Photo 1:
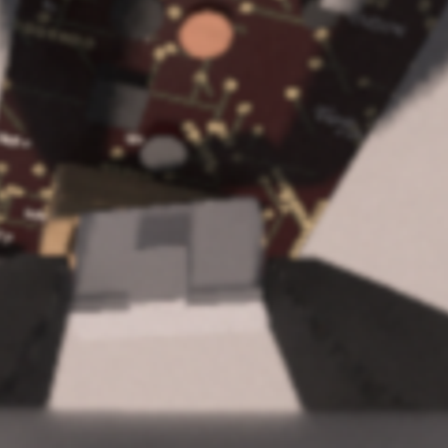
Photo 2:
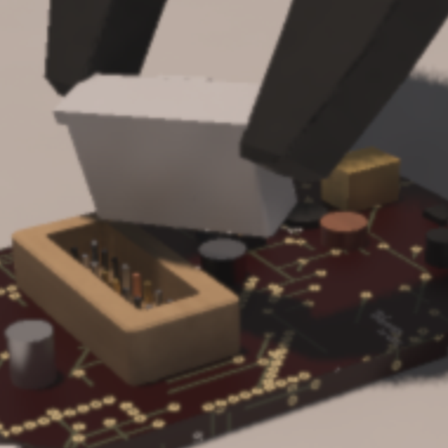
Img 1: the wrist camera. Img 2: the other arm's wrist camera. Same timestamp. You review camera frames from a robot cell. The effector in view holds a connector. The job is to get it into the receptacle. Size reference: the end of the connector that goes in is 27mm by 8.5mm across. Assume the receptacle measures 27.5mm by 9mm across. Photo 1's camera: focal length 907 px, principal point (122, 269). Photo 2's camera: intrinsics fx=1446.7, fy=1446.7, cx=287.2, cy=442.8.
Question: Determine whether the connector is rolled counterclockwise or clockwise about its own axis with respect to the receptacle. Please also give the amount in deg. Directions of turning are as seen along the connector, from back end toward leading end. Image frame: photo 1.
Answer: 30° counterclockwise
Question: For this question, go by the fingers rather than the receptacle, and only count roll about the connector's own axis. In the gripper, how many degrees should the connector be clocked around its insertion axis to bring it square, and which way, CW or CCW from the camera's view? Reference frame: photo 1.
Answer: 15° CW
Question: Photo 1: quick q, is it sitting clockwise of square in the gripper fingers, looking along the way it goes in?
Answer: no
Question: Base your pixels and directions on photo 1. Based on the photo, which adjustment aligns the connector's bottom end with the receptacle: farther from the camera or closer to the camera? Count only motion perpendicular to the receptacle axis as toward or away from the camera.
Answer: farther
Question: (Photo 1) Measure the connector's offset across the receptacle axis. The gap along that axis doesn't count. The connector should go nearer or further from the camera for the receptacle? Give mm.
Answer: Further, 12 mm.
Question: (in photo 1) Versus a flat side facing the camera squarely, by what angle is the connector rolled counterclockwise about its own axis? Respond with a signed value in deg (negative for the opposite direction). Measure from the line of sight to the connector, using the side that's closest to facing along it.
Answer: 14
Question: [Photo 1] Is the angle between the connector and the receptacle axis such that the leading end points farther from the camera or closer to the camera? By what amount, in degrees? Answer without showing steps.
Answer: 15° closer
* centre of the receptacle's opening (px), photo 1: (150, 251)
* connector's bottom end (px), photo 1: (170, 219)
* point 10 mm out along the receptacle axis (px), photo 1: (150, 297)
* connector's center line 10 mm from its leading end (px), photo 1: (167, 278)
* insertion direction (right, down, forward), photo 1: [0.03, -0.73, 0.68]
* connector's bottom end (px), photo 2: (196, 210)
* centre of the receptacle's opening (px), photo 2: (119, 262)
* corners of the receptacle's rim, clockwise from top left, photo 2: (43, 234), (102, 219), (202, 293), (139, 311)
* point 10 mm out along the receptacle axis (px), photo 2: (114, 191)
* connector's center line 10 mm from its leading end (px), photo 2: (177, 146)
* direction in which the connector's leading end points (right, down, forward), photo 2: [0.20, 0.72, 0.66]
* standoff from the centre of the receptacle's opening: 4 mm
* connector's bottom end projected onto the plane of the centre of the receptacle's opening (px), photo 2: (197, 241)
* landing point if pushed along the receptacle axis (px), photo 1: (170, 200)
